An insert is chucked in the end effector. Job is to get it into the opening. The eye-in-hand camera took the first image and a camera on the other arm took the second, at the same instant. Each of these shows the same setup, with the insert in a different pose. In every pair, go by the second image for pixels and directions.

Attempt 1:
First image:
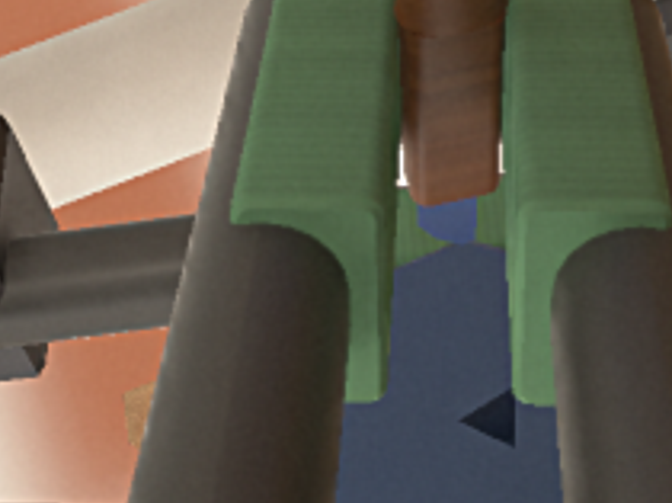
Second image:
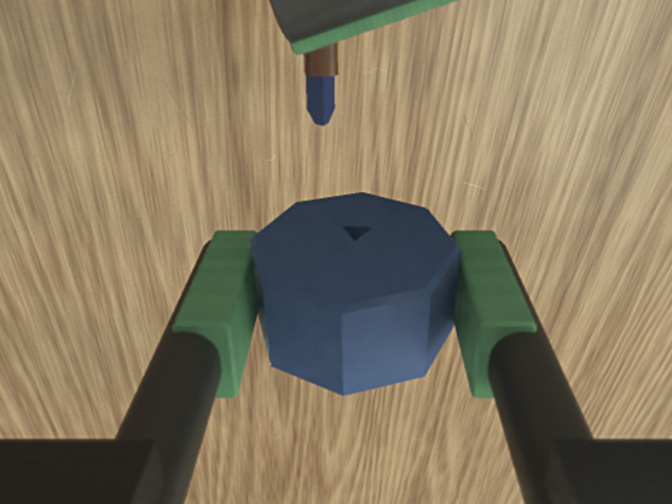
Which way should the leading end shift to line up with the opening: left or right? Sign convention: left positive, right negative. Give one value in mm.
-6
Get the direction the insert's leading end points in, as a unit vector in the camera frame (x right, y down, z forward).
[0.00, 0.94, 0.35]

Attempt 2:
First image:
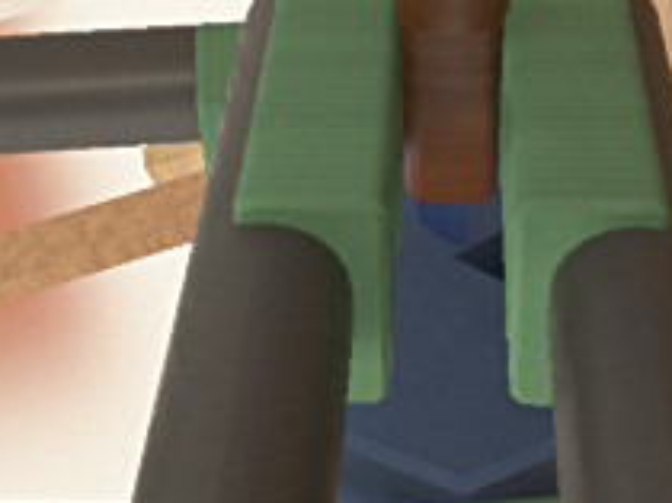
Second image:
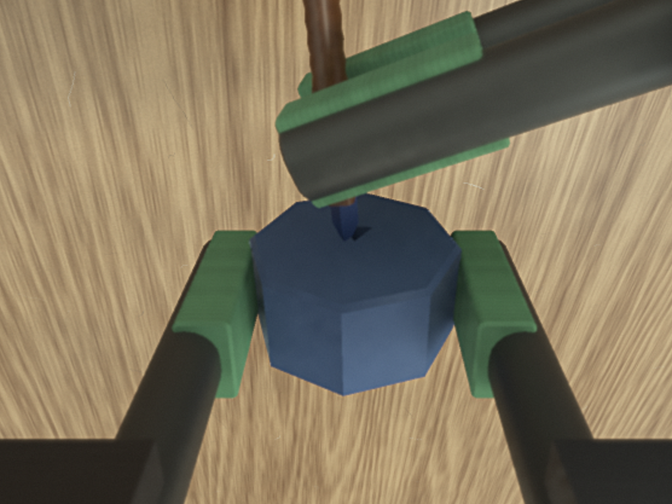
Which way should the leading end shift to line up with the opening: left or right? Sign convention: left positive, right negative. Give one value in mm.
-2
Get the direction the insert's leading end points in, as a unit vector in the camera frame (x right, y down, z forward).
[0.08, 0.88, 0.48]

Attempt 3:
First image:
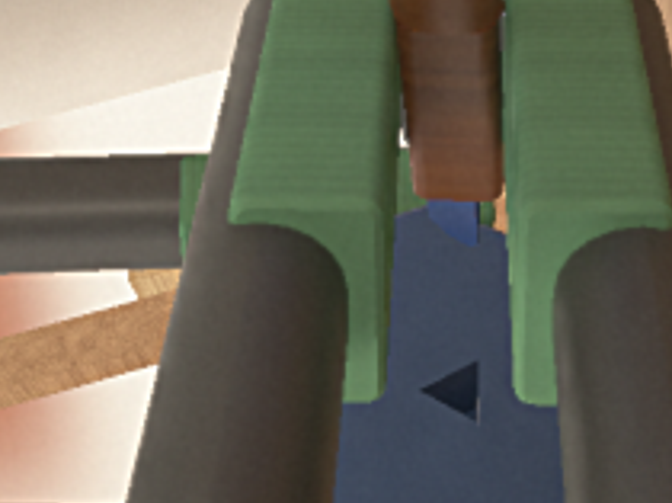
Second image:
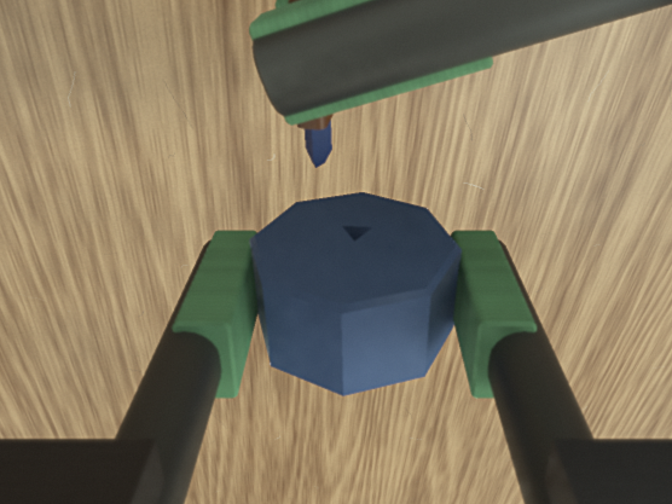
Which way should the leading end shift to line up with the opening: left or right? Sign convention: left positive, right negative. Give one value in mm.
-7
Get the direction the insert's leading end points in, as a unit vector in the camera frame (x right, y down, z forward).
[0.01, 0.84, 0.54]

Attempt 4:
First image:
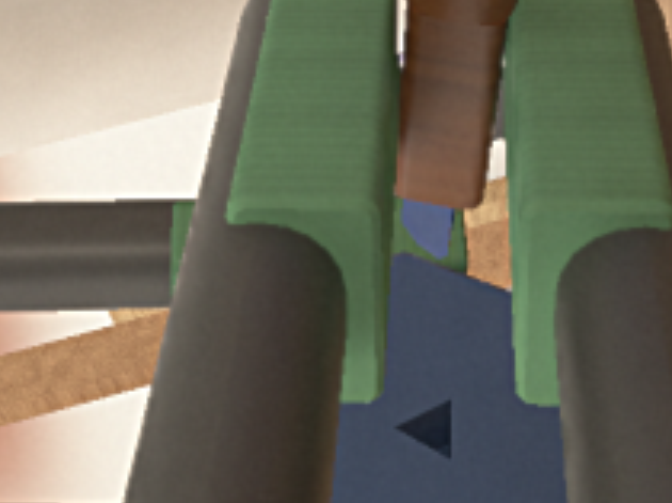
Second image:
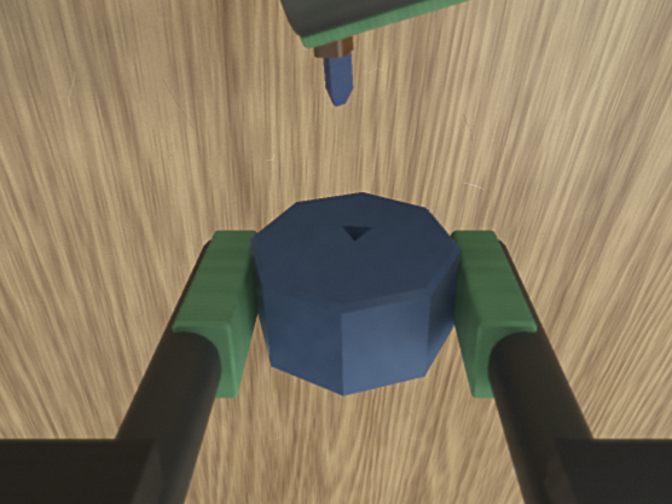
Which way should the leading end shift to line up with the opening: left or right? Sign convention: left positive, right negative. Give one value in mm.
-3
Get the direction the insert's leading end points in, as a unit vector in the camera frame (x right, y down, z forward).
[0.06, 0.89, 0.45]
